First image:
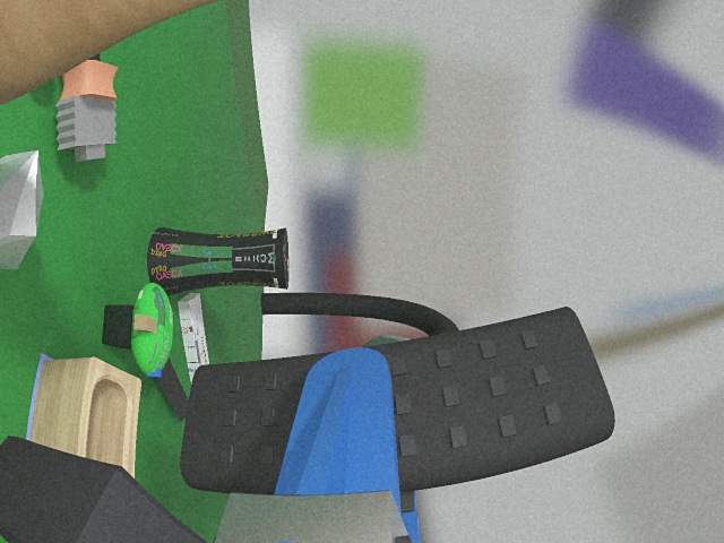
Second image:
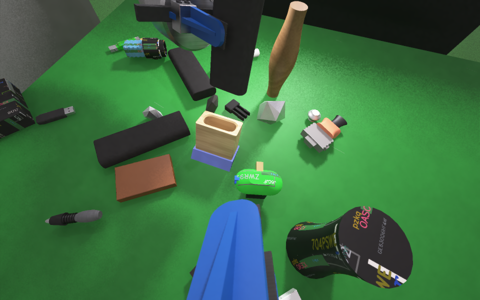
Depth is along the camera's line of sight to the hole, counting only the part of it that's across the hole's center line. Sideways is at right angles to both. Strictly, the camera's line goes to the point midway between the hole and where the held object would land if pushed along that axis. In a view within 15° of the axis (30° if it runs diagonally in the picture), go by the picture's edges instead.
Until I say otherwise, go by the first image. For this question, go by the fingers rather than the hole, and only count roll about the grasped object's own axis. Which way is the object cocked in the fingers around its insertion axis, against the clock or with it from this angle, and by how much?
Against the clock, 26°
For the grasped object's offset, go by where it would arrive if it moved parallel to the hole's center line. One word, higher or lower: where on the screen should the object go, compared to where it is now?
lower
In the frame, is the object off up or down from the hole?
up
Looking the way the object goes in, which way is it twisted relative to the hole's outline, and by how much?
Clockwise, 8°
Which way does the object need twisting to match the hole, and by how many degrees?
Counterclockwise, 8°
